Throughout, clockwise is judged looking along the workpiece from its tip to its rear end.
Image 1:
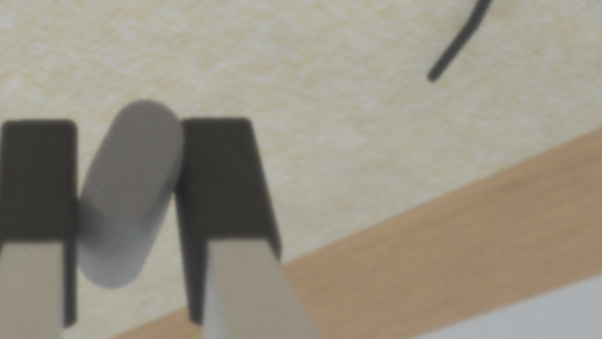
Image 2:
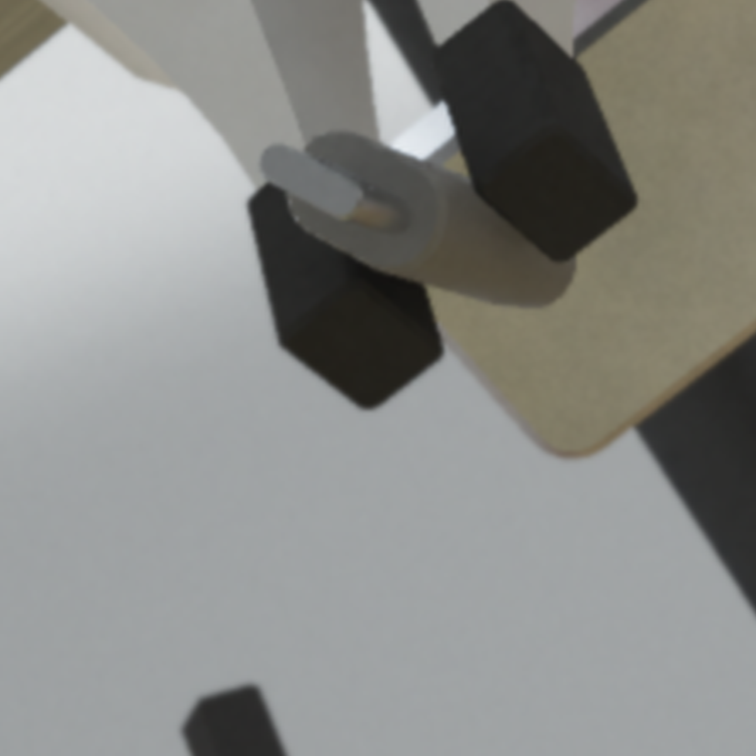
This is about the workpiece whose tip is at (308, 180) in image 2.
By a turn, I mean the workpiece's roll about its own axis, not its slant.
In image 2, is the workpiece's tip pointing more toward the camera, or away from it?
toward
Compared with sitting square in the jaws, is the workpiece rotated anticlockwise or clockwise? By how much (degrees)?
anticlockwise, 28 deg
